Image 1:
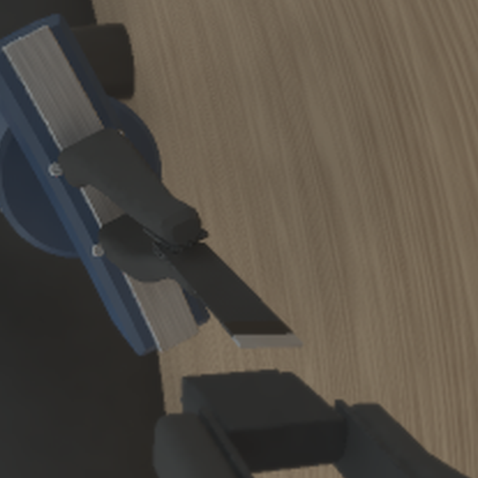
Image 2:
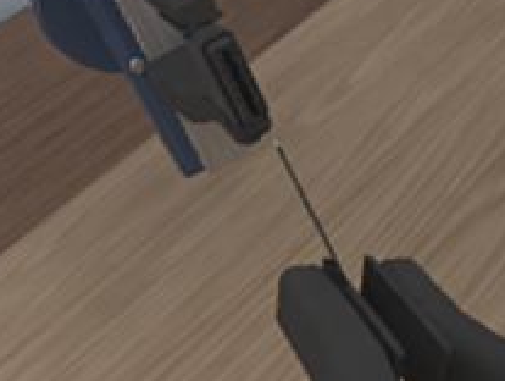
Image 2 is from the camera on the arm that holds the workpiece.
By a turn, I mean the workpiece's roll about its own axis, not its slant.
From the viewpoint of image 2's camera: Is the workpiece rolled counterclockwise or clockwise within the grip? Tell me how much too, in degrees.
28 degrees counterclockwise

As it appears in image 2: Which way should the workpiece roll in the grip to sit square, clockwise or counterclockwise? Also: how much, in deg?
28 degrees clockwise

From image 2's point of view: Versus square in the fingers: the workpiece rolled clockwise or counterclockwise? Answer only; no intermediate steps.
Counterclockwise

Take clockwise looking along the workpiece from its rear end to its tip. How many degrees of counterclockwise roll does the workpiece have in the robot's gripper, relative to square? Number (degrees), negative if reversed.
28

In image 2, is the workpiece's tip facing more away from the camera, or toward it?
Away
